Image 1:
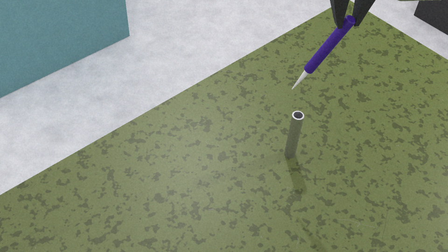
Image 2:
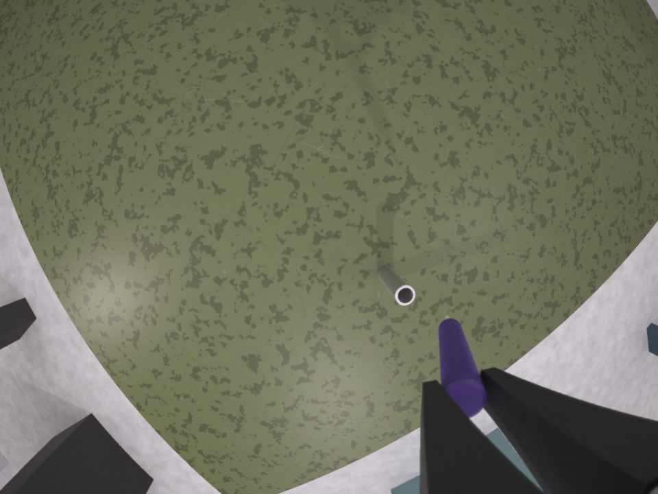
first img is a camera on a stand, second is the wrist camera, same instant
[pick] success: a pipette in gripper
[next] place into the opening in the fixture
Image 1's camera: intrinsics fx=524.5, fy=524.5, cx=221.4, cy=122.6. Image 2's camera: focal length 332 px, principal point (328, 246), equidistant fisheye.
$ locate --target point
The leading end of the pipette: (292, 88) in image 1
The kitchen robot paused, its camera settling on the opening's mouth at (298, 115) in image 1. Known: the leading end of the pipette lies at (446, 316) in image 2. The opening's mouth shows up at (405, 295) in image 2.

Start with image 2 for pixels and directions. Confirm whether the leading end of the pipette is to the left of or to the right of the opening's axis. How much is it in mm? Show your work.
Leading end at (446, 316), opening at (405, 295)
Gap along the axis ≈ 42.8 mm
Pushed straight in, it lands at (424, 295)
Its miss has a component of 18.5 px to the right
Scale that way ≈ 1.44 px/mm
Offset = 18.5 / 1.44 = 12.8 mm
Final answer: right, 12.8 mm

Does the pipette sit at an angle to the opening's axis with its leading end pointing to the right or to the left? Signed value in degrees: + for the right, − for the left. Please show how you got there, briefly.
Leading end at (446, 316)
50 mm back along its center line: (451, 338)
If it were straight, that would be at (487, 354)
The difference has a component of 35.6 px to the left
At about 2.17 px/mm, that's 35.6 / 2.17 = 16.4 mm
Its tail end leans asin(16.4 / 50) = 19° that way, so its leading end points to the right
Final answer: +19

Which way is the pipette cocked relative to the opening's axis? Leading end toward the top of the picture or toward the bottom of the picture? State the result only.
down
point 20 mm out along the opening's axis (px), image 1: (300, 102)
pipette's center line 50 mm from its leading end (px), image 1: (316, 60)
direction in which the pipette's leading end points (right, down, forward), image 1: [-0.38, 0.52, 0.76]
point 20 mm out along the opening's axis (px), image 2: (413, 304)
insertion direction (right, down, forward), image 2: [-0.03, -0.13, 0.99]
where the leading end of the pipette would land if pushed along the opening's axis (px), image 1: (287, 115)
